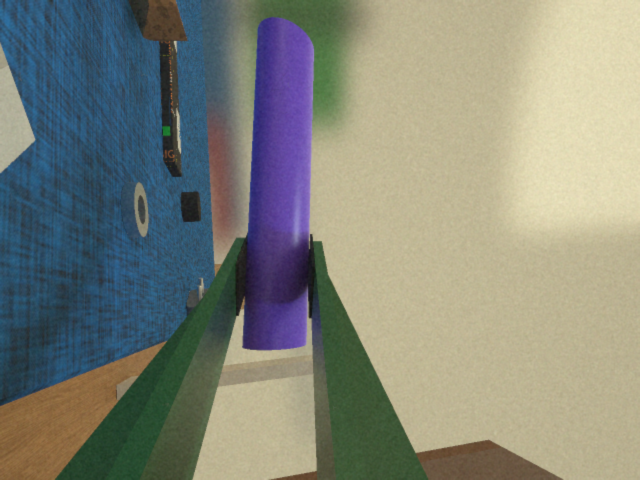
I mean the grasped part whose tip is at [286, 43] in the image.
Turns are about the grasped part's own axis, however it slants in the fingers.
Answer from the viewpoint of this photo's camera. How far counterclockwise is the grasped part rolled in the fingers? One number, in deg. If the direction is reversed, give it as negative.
26

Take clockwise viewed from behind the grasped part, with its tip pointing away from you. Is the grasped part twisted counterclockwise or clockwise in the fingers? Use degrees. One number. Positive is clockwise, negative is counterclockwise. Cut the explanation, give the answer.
-26

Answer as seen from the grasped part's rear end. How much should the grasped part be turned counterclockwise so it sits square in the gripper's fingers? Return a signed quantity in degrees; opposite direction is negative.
-26

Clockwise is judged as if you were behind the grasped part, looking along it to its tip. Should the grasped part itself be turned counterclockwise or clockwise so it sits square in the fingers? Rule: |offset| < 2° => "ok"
Clockwise
